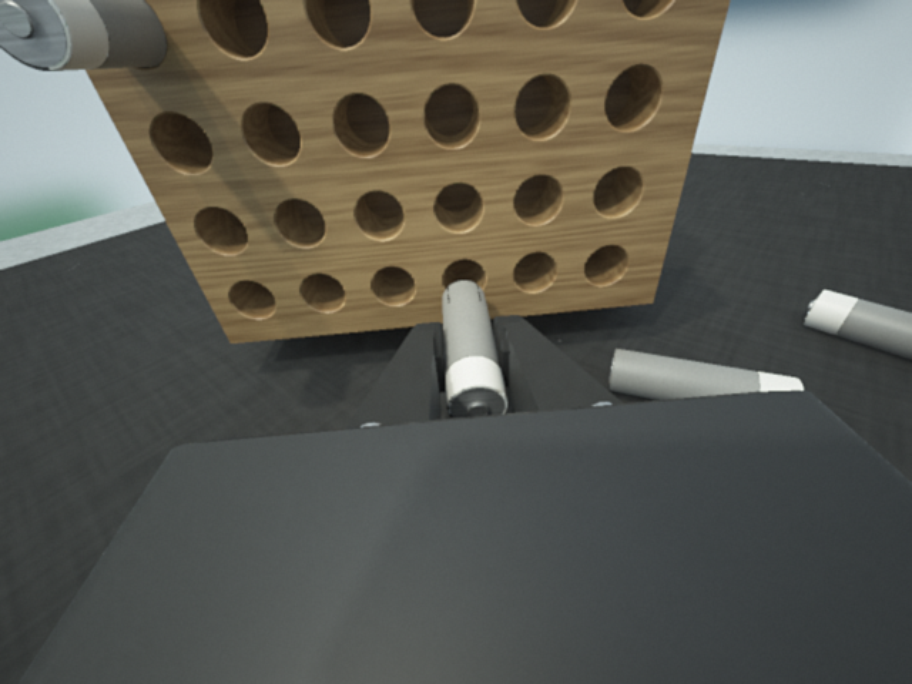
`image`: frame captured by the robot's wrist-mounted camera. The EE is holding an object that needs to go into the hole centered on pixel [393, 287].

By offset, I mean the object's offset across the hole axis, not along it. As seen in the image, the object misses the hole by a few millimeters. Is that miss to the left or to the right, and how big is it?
To the right, 23.7 mm

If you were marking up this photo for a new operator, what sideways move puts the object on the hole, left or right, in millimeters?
Left, 23.7 mm

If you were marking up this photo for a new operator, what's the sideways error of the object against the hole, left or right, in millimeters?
Right, 23.7 mm
